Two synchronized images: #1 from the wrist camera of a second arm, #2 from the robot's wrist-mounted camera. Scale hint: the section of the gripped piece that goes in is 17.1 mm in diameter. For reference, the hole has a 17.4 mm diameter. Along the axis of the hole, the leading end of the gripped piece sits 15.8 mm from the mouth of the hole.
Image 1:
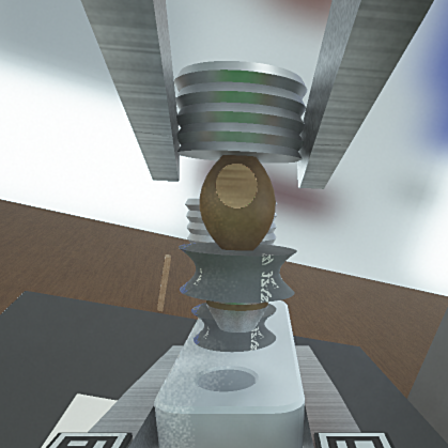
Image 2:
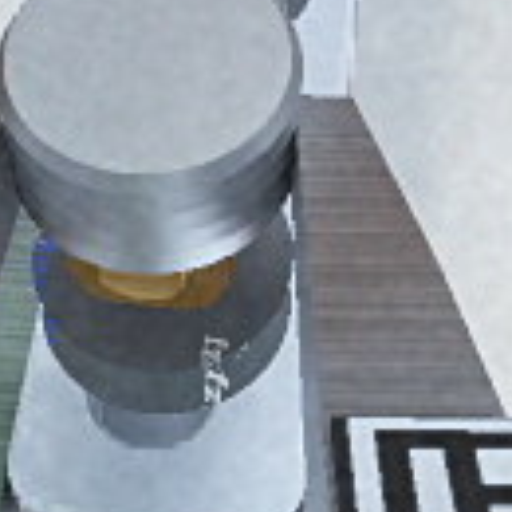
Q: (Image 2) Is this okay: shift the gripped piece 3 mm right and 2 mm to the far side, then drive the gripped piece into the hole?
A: Not yet. That move goes the wrong way. Swing the gripped piece's rear end 2.6° left, pivoting on its tip. Shift the gripped piece 3 mm left and 2 mm to the far side. Then push it straight in.
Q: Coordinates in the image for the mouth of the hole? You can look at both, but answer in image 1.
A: (226, 377)
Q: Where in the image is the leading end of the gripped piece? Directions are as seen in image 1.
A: (236, 327)
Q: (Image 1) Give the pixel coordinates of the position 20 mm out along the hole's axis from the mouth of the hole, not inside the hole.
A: (224, 312)
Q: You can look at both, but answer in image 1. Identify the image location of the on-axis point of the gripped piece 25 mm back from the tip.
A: (238, 236)
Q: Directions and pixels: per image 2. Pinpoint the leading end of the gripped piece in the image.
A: (169, 340)
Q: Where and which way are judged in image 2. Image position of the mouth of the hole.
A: (153, 387)
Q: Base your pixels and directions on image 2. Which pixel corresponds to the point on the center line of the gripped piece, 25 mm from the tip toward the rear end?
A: (161, 240)
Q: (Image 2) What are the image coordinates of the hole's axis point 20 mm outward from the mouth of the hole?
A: (140, 319)
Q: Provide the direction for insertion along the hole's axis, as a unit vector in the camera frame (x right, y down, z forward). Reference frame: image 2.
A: [0.04, 0.56, 0.83]
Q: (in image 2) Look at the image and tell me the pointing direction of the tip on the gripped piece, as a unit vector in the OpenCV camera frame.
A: [0.00, 0.57, 0.82]
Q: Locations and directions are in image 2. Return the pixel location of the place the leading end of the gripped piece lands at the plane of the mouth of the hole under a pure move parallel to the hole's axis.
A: (178, 392)
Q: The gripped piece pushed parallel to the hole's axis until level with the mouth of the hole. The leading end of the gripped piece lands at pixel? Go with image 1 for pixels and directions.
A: (238, 378)
